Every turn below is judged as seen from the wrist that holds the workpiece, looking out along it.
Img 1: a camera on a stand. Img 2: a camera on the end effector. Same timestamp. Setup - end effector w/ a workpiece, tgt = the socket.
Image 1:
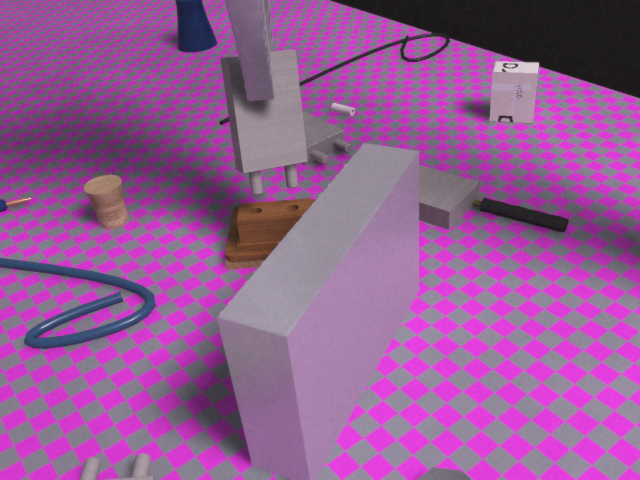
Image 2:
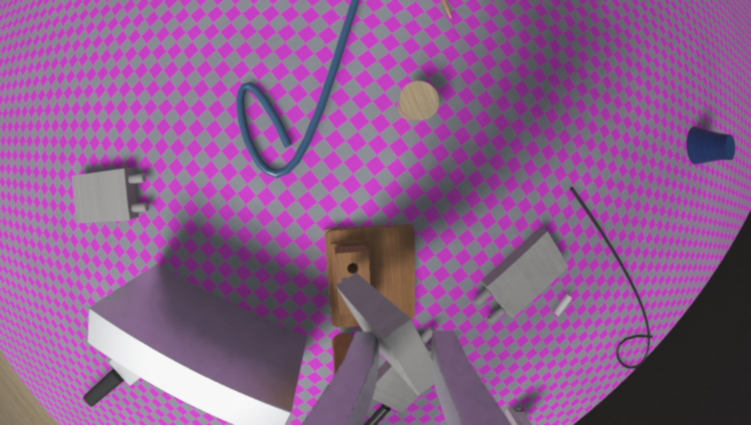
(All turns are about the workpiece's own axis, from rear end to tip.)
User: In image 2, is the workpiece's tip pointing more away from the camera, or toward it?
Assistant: Away
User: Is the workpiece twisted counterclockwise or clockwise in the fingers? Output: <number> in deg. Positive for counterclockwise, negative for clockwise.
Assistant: 25.0
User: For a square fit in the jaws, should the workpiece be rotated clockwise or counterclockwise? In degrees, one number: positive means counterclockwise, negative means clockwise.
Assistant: -25.0
